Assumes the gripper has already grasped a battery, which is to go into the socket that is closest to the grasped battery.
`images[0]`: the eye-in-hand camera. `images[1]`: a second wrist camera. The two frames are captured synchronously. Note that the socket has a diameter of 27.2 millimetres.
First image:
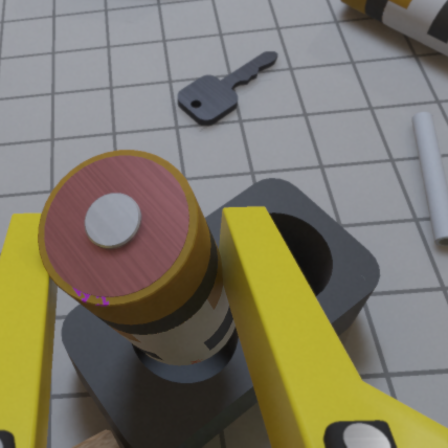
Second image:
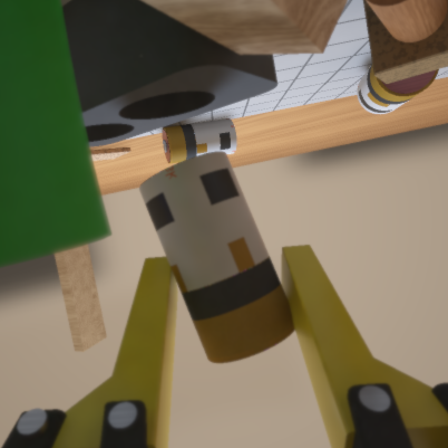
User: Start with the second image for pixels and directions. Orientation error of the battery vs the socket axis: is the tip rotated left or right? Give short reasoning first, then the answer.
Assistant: Tip at (182, 171)
50 mm back along its center line: (252, 340)
If it were straight, that would be at (214, 344)
The difference has a component of 36.8 px right
At about 3.59 px/mm, that's 36.8 / 3.59 = 10.3 mm
Its back end leans asin(10.3 / 50) = 12° that way, so its tip points left
Answer: left
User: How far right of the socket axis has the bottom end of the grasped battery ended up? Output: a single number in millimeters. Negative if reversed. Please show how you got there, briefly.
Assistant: Tip at (182, 171), socket at (167, 106)
Gap along the axis ≈ 18.3 mm
Pushed straight in, it lands at (170, 104)
Its miss has a component of 3.1 px right
Scale that way ≈ 3.62 px/mm
Offset = 3.1 / 3.62 = 0.9 mm
Answer: 0.9
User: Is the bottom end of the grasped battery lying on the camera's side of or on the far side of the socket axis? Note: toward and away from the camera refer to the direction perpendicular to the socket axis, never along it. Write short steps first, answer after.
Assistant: The second image: tip at (182, 171), socket at (167, 106)
The first image: tip at (179, 305), socket at (183, 327)
Let g be the gap along the axis, d the offset away from the second image's camera, and s the offset to the right in the second image
s ≈ 0.9 mm
In the second image it looks 17.4 mm out along the axis: 0.97 g + 0.22 d = 17.4
In the first image it looks 4.7 mm out along the axis: 0.35 g + 0.94 d - 0.04 s = 4.7
Solving: g = 18.3 mm, d = -1.8 mm
Answer: camera's side
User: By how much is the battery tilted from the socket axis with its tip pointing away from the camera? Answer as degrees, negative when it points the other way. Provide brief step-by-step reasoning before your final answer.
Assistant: If it were straight, the battery would be seen about 86° from end-on
It's seen about 79° from end-on
Its back end leans 86 - 79 = 7° towards the camera, so its tip points away from the camera
Answer: 7
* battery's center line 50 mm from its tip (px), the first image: (113, 222)
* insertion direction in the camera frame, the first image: [0.12, 0.58, 0.81]
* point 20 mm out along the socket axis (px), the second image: (180, 178)
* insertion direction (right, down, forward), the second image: [-0.18, -0.98, -0.07]
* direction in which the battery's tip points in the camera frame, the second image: [-0.38, -0.92, 0.05]
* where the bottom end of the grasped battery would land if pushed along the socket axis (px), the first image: (179, 334)
